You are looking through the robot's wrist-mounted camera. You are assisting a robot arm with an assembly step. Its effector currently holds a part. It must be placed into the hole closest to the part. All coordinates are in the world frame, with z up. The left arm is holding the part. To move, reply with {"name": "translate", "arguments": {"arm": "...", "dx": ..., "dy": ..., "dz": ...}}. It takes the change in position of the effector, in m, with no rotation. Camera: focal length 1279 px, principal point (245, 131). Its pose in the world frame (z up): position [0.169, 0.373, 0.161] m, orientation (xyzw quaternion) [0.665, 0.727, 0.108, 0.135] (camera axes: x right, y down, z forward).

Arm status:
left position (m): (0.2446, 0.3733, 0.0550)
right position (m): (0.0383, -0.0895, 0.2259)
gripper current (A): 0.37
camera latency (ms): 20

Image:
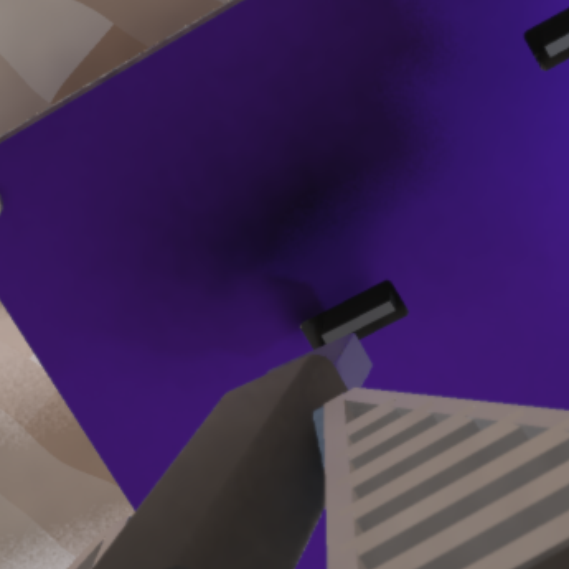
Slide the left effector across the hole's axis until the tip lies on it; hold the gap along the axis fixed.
{"name": "translate", "arguments": {"arm": "left", "dx": -0.0025, "dy": 0.0033, "dz": 0.0000}}
